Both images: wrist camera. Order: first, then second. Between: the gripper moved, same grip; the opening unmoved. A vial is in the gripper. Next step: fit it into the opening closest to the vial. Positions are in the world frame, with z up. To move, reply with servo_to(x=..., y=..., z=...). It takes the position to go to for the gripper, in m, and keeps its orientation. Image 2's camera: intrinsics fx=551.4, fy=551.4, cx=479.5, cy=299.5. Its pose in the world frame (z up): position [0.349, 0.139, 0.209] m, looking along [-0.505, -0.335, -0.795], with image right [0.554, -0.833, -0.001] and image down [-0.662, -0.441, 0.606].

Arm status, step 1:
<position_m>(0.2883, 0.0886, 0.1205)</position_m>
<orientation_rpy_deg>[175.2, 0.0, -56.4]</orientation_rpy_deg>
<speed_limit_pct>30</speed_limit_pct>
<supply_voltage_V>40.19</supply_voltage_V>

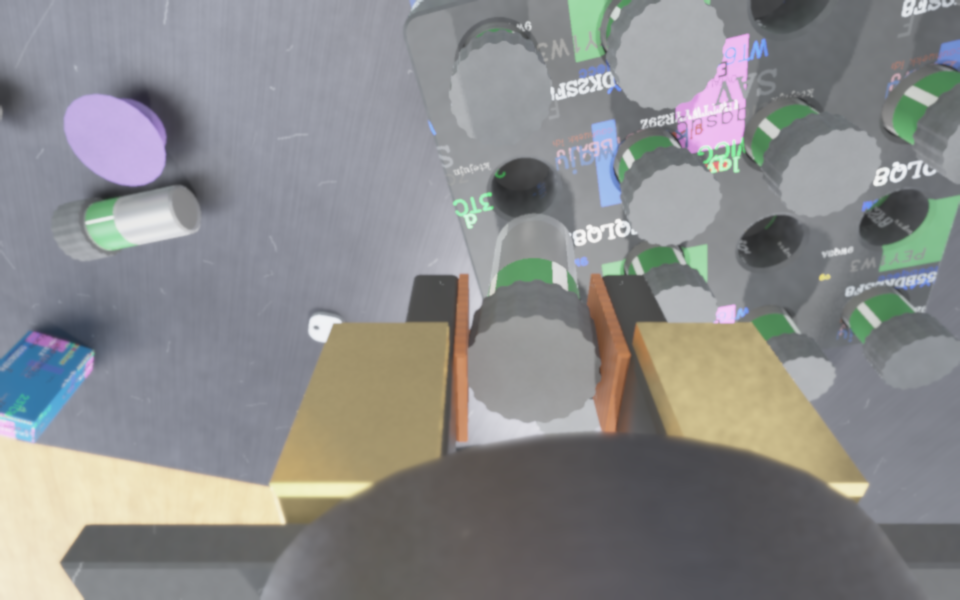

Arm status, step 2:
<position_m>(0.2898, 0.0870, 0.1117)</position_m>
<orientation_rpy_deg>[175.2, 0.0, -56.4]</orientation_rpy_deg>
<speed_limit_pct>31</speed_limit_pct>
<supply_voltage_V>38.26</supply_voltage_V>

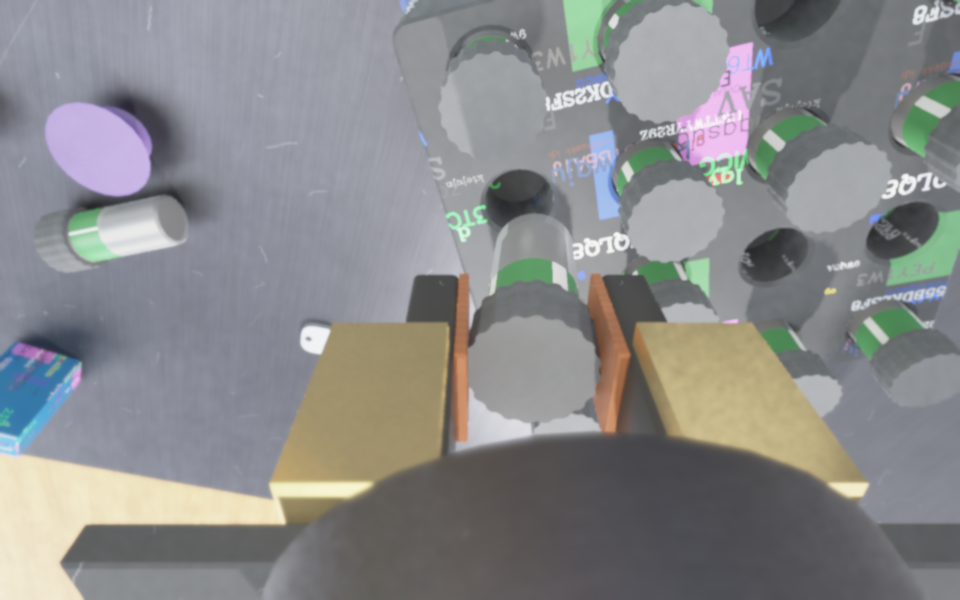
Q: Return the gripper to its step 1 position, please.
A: servo_to(x=0.2883, y=0.0886, z=0.1205)

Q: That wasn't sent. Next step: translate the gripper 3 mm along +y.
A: servo_to(x=0.2898, y=0.0900, z=0.1117)
